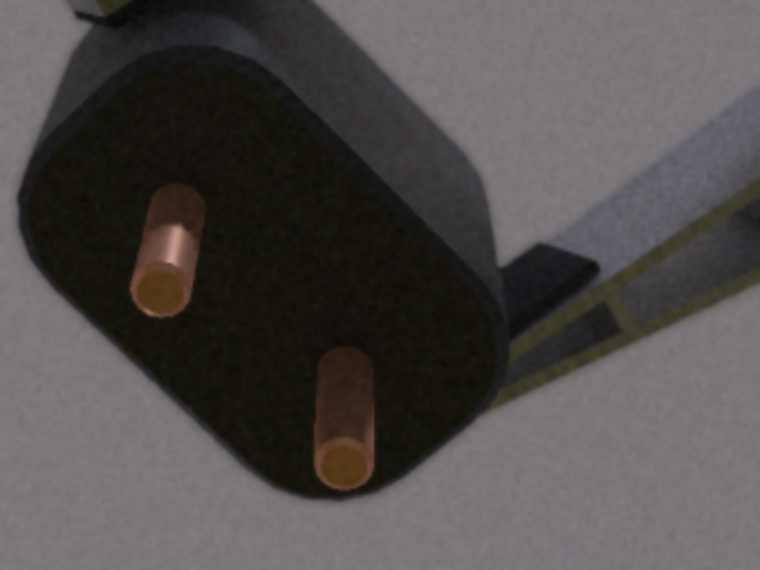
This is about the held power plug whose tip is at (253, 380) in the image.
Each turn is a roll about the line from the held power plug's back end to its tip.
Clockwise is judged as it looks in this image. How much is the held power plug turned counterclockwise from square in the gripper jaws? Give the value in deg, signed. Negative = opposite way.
16

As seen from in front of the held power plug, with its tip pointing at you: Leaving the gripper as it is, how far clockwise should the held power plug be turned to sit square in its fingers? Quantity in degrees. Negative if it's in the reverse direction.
16

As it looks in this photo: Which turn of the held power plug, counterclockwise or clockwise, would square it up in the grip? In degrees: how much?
Clockwise, 16°

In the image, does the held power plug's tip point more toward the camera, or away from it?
Toward
